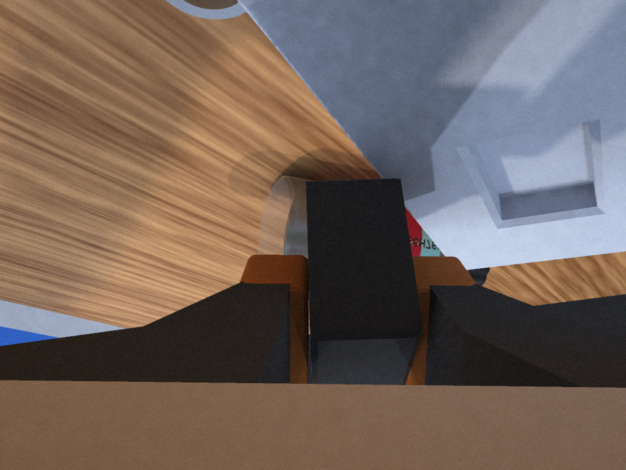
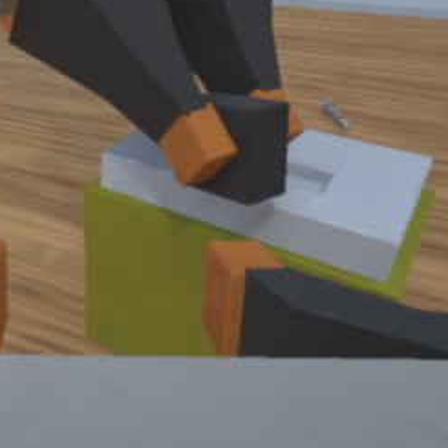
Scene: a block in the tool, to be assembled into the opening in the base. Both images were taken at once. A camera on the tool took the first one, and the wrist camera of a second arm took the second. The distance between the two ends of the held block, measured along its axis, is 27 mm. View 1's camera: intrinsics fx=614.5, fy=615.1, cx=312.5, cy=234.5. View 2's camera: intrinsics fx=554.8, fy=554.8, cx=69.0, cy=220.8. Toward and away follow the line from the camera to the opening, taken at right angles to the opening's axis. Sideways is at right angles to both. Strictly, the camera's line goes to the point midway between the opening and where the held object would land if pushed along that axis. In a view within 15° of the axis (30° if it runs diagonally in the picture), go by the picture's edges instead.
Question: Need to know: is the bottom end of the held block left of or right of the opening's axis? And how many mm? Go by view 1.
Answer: Left, 32 mm

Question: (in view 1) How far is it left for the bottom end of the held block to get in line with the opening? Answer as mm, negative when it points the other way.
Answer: -32

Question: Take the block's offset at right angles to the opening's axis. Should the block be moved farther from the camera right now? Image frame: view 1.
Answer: No

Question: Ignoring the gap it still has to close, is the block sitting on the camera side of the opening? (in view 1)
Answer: No

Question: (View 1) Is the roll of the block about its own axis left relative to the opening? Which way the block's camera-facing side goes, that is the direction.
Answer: No

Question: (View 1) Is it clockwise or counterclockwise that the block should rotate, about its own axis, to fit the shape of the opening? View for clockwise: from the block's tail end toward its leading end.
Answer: Counterclockwise

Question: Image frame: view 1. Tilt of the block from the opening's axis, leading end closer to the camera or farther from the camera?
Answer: Farther

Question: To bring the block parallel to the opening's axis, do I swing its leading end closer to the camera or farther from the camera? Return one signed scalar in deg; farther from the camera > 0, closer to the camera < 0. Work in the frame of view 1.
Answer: -13
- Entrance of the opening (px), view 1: (538, 184)
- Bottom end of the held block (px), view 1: (348, 233)
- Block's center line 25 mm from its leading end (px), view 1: (359, 369)
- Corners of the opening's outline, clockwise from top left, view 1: (465, 149), (590, 125), (598, 212), (502, 226)
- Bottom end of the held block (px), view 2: (228, 189)
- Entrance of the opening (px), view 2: (277, 167)
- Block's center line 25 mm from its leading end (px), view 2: (228, 106)
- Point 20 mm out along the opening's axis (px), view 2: (288, 113)
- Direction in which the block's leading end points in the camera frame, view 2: [0.10, 0.93, 0.36]
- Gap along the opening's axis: 6 mm
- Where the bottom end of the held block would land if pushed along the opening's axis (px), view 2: (225, 204)
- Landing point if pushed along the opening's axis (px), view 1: (348, 203)
